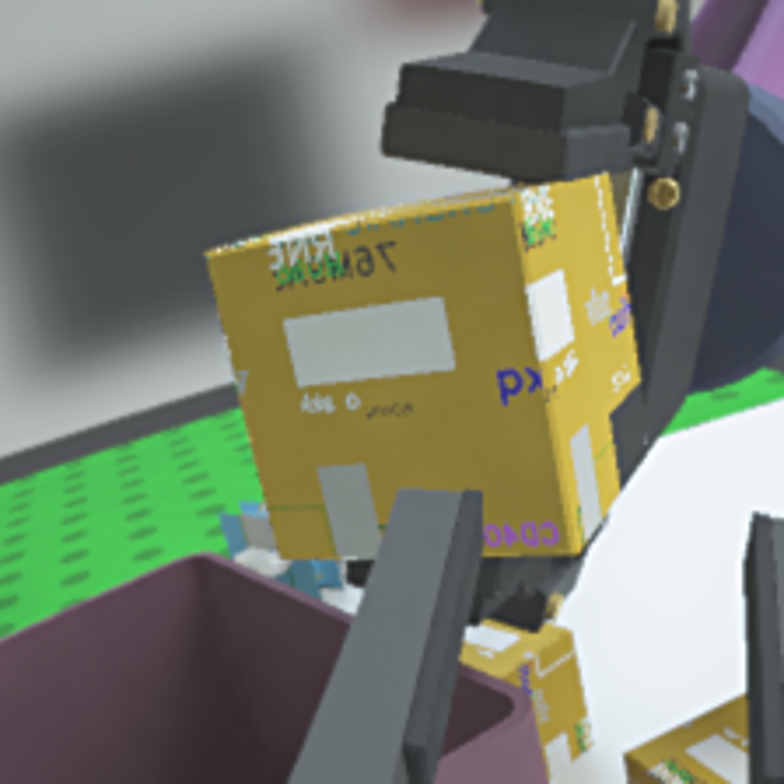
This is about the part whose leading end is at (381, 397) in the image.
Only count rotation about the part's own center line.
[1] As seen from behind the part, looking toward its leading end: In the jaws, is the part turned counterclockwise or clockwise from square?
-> Clockwise
